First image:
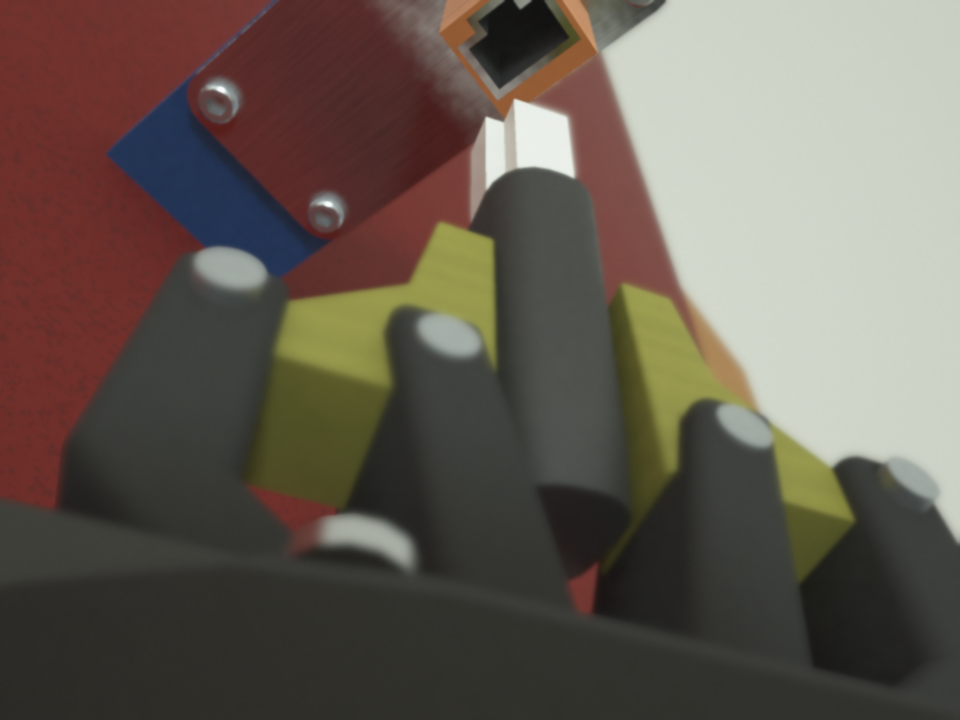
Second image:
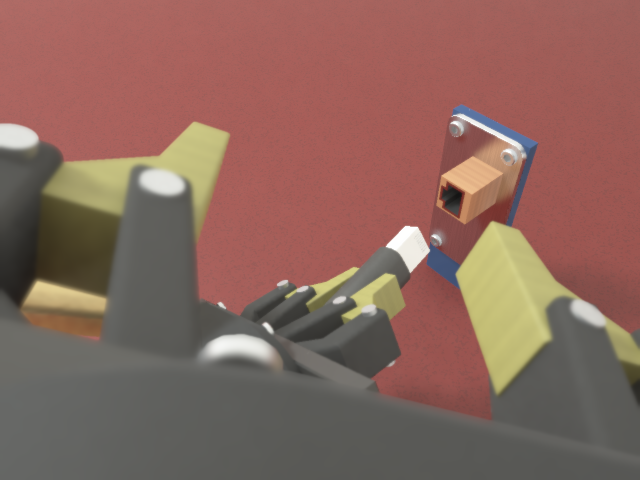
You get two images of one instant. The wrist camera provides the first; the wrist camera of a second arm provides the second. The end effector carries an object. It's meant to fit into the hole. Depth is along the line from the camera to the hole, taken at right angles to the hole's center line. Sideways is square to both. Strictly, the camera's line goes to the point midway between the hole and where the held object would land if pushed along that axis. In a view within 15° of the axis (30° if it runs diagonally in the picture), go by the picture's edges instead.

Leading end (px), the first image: [521, 147]
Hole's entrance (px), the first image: [518, 43]
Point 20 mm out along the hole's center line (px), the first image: [519, 94]
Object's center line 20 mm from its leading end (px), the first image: [527, 257]
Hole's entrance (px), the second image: [453, 200]
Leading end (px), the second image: [417, 238]
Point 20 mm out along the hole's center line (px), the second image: [419, 222]
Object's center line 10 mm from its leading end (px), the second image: [402, 254]
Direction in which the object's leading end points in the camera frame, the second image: [0.65, -0.61, 0.45]
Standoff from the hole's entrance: 25 mm
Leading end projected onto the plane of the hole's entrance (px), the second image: [459, 209]
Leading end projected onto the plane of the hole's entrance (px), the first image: [520, 77]
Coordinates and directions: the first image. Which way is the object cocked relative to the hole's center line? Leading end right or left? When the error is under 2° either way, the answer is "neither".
neither
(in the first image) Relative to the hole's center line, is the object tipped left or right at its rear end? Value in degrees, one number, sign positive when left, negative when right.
-1
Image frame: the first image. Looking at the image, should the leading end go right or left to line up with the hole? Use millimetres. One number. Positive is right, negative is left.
0
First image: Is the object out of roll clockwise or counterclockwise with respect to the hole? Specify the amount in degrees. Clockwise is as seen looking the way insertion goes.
32° counterclockwise
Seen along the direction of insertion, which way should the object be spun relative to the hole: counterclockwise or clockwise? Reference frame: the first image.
It should be spun clockwise.
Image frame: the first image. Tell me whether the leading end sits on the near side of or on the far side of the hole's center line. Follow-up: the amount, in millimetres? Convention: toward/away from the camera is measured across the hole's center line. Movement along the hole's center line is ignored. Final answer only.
5 mm to the far side
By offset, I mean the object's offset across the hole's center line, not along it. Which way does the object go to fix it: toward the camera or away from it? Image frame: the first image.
Toward the camera, 5 mm.
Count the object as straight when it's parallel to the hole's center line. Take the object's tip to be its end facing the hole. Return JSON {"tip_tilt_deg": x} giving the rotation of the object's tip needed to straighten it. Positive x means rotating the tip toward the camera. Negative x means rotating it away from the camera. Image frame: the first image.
{"tip_tilt_deg": -11}
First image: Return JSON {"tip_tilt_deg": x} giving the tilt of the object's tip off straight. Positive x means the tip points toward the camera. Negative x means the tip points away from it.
{"tip_tilt_deg": 11}
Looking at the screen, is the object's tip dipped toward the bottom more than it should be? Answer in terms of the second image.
No
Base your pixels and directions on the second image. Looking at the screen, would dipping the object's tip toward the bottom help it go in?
Yes
